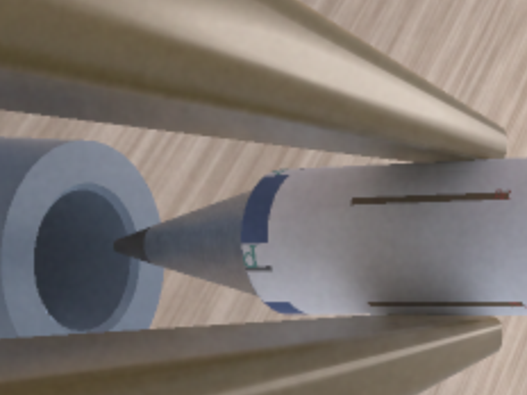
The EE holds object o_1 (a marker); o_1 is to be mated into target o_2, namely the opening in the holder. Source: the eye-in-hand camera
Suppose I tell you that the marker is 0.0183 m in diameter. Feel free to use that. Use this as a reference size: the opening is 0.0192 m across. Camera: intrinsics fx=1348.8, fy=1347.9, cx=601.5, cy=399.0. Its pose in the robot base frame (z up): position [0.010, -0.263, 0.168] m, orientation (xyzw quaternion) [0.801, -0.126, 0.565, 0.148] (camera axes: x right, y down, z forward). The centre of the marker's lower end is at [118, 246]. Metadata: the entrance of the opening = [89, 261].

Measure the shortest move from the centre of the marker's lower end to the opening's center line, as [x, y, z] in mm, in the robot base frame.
[-1.4, -2.0, 0.0]

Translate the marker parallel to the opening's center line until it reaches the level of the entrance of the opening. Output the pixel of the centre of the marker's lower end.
[93, 244]

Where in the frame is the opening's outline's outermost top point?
[92, 190]

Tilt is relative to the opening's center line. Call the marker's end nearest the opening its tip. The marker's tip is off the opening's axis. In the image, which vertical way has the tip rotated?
Down

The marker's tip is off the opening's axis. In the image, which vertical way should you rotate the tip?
Up

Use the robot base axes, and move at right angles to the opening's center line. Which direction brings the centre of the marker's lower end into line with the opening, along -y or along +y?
-y

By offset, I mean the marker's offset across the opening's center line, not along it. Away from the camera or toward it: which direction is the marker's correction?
Toward the camera.

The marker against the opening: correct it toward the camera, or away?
toward the camera

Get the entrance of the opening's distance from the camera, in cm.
19.7 cm

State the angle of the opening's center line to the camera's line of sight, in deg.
50.4

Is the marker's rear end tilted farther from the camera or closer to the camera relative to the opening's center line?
Closer

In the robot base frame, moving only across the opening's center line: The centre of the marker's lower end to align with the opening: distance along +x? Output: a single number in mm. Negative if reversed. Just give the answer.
-1

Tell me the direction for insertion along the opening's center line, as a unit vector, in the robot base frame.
[0.00, 0.00, -1.00]

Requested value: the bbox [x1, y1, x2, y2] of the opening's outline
[39, 190, 135, 331]

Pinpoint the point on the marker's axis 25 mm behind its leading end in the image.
[268, 242]

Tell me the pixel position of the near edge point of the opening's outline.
[38, 257]

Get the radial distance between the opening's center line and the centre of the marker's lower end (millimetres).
2
